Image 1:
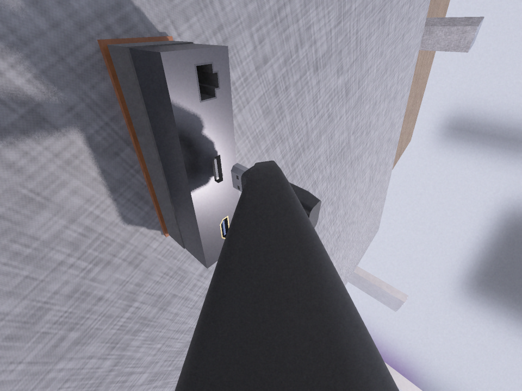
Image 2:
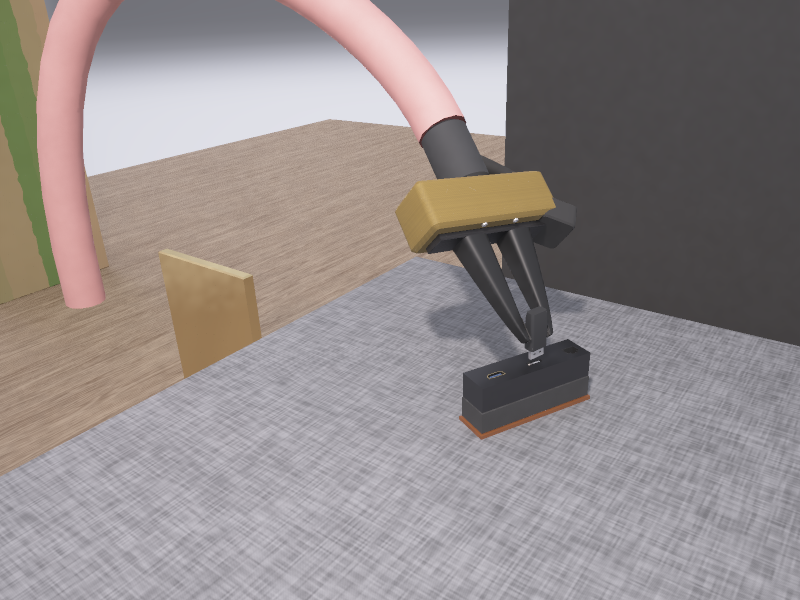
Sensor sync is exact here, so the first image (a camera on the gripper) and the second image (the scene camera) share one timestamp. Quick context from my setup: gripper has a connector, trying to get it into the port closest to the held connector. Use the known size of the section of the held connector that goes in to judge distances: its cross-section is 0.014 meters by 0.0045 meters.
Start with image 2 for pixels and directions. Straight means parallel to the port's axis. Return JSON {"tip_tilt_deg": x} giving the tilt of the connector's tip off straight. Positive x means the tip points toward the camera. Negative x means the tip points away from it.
{"tip_tilt_deg": -3}
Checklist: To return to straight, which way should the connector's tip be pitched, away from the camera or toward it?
The tip should be pitched 3° toward the camera.
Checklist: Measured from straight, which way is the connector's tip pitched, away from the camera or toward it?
The tip is pitched 3° away from the camera.
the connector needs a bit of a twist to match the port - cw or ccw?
cw
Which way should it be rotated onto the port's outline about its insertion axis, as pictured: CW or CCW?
CW
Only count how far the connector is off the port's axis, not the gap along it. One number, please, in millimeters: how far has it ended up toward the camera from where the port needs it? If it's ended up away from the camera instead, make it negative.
+4 mm
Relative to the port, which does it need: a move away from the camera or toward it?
away
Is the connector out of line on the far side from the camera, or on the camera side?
On the camera side, 4 mm.
